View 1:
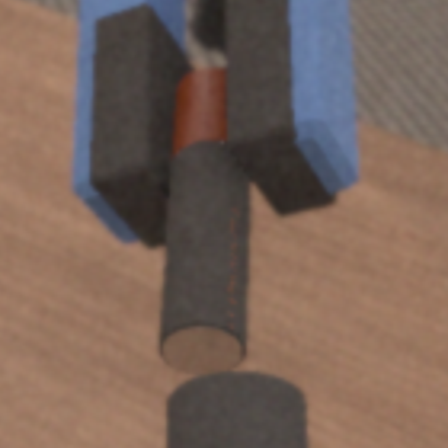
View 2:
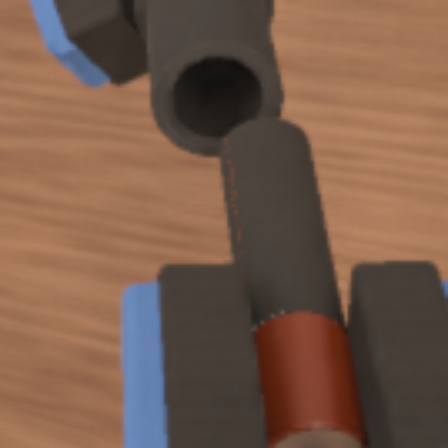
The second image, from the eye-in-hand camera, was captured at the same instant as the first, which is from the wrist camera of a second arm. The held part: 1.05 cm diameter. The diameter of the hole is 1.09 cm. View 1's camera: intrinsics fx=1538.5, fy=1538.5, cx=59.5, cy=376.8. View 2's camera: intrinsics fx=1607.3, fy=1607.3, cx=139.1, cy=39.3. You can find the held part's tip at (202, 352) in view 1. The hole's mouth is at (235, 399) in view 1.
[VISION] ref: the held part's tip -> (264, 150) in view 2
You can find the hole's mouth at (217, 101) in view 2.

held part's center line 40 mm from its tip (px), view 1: (214, 114)
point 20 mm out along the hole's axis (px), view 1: (232, 248)
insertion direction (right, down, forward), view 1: [-0.03, 0.90, -0.44]
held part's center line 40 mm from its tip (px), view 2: (309, 428)
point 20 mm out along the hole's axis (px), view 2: (229, 191)
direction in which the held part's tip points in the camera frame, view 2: [-0.05, -0.60, 0.80]
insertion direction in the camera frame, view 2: [-0.02, -0.45, 0.90]
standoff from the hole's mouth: 8.1 mm
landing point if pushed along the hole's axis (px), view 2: (258, 115)
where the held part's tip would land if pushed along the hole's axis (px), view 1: (203, 414)
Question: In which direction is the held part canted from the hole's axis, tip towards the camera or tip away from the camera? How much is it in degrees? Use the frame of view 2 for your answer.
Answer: towards, 10.8 degrees
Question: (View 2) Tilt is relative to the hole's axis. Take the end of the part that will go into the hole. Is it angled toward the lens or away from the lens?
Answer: Toward the lens
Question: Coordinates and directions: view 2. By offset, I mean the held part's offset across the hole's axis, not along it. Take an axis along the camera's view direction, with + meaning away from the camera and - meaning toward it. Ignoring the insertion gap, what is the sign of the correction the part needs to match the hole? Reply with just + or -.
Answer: -
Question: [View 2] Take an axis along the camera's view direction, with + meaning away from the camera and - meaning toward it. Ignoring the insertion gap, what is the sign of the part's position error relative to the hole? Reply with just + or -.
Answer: +
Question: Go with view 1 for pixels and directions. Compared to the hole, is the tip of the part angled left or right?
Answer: Left.
